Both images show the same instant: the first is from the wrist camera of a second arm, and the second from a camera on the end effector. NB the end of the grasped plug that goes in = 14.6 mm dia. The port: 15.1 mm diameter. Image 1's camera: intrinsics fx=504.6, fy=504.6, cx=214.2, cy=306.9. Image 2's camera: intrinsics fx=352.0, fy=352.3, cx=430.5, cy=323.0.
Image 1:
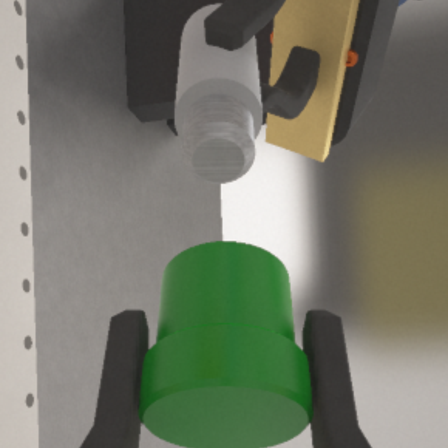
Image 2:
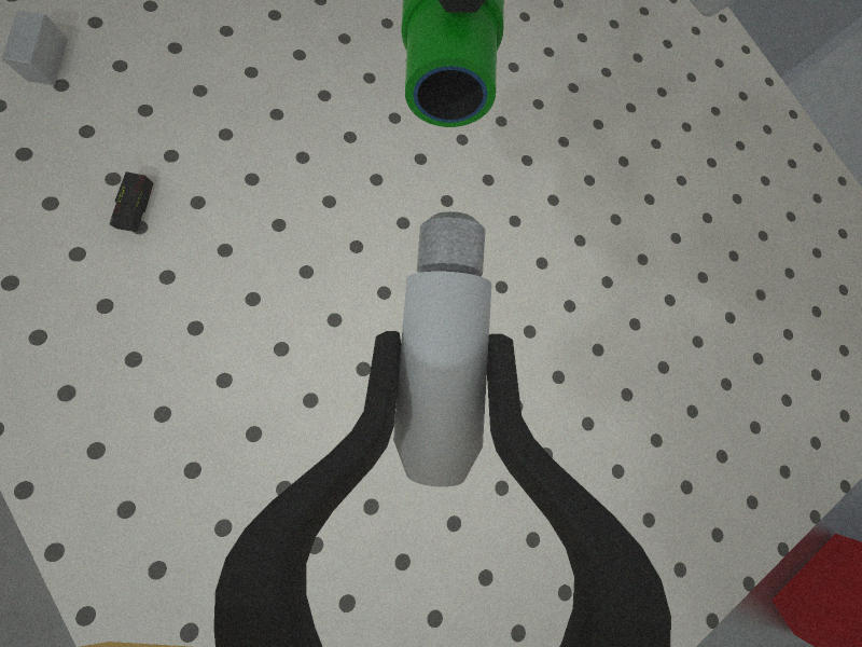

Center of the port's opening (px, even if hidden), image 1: [225, 284]
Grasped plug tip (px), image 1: [218, 161]
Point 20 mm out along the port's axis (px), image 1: [225, 200]
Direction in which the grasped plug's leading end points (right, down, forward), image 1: [0.00, 0.79, -0.61]
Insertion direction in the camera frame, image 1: [-0.01, 0.81, -0.58]
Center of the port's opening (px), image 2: [450, 97]
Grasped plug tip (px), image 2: [453, 221]
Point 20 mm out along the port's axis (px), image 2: [447, 179]
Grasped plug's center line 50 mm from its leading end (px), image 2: [437, 450]
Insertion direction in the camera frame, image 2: [0.04, -0.99, 0.12]
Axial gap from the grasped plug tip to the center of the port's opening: 29 mm
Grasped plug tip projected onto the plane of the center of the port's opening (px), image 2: [456, 101]
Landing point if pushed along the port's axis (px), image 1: [216, 278]
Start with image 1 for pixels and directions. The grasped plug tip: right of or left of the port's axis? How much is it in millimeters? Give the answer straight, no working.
Left, 1 mm
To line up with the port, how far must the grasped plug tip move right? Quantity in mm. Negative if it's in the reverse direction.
1
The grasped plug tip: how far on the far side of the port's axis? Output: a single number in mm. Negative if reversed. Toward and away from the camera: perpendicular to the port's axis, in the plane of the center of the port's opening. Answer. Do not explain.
-2
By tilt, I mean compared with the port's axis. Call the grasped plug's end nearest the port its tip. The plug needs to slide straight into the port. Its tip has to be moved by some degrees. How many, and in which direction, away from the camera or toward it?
2 degrees, away from the camera.
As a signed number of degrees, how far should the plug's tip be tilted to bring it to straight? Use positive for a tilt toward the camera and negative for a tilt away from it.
-2°
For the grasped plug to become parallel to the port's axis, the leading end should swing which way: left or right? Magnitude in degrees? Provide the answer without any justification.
Left, 1 degree
